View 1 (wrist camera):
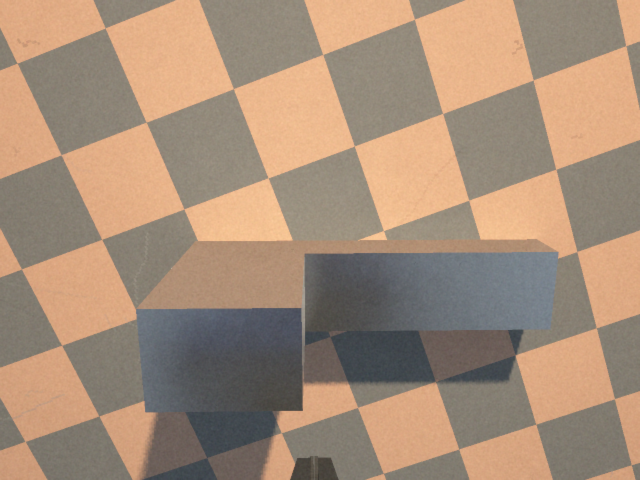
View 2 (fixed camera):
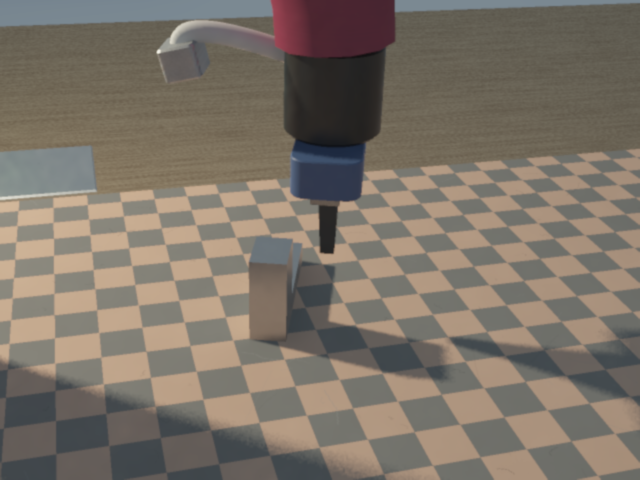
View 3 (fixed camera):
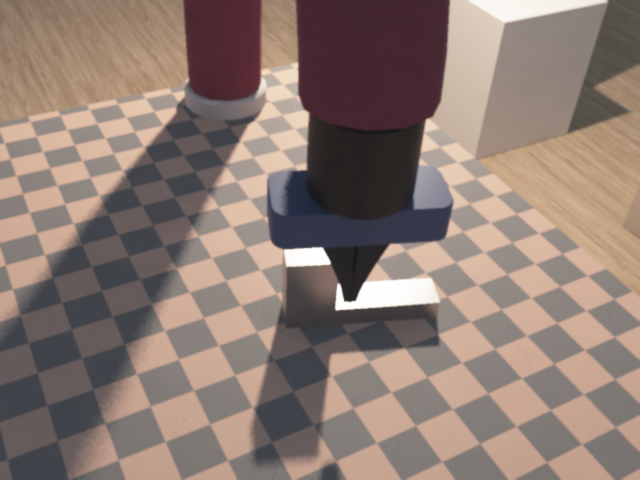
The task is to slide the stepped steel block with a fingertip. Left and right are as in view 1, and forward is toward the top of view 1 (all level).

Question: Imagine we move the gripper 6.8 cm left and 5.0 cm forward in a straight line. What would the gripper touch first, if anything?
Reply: The stepped steel block
